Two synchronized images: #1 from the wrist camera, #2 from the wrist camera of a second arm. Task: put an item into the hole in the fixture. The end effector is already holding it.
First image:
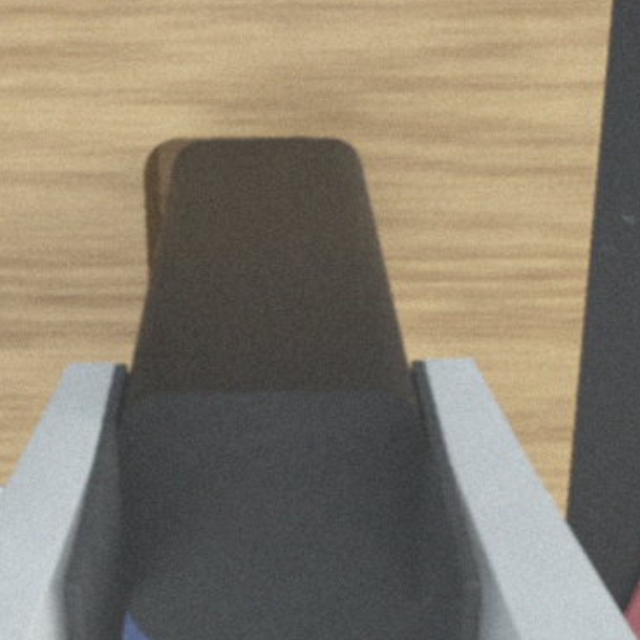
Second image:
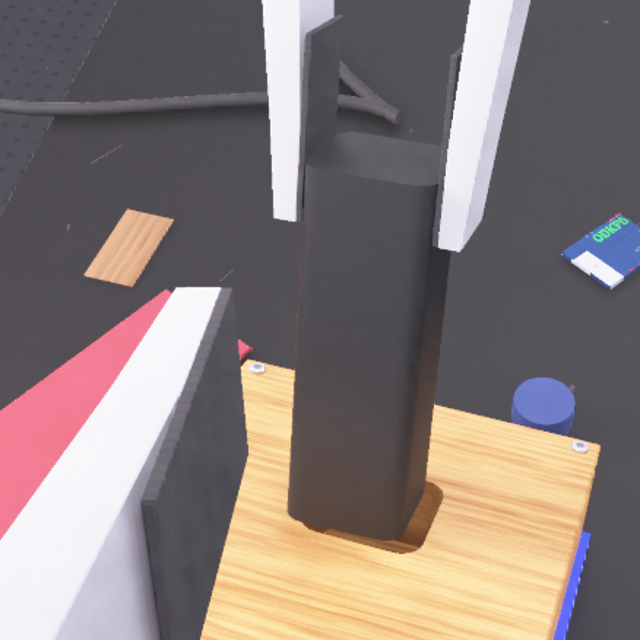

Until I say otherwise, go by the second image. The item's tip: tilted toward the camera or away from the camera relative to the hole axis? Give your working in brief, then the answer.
If it were straight, the item would be seen about 53° from end-on
It's seen about 57° from end-on
Its back end leans 57 - 53 = 4° away from the camera, so its tip points toward the camera
=> toward
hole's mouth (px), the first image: (242, 234)
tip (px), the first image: (267, 230)
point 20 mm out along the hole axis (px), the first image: (236, 270)
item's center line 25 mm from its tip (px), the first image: (268, 284)
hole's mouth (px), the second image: (373, 505)
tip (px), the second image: (357, 499)
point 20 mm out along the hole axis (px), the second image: (380, 442)
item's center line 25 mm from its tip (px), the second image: (364, 416)
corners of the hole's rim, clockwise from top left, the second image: (334, 457), (448, 486), (416, 559), (292, 525)
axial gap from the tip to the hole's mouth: 1.5 mm
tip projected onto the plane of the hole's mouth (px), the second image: (356, 503)
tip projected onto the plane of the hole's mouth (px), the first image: (267, 227)
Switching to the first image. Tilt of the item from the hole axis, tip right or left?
left
